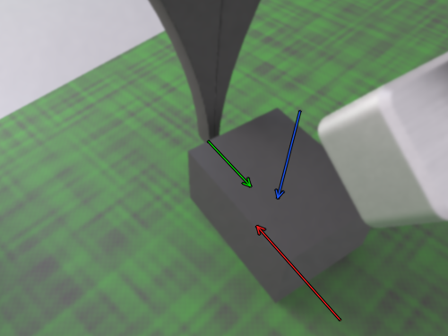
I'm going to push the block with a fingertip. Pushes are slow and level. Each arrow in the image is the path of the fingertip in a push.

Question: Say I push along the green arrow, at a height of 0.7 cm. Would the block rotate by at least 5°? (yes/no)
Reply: no
